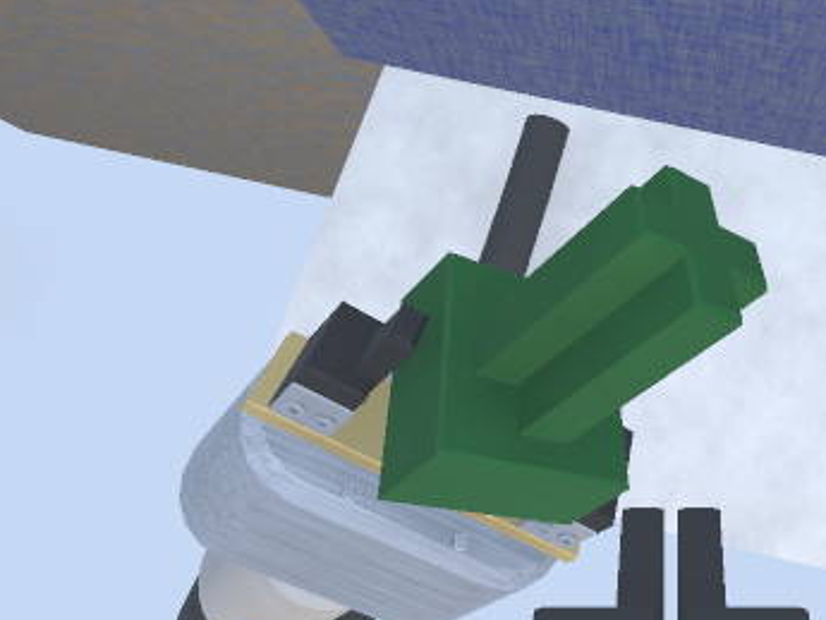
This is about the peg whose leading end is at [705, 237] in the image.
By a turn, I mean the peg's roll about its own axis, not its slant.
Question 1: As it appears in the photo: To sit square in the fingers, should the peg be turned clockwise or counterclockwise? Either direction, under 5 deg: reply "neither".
clockwise
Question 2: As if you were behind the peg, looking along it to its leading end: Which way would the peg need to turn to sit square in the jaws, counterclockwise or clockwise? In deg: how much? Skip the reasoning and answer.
counterclockwise, 17 deg
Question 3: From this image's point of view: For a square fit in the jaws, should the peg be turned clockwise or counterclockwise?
clockwise
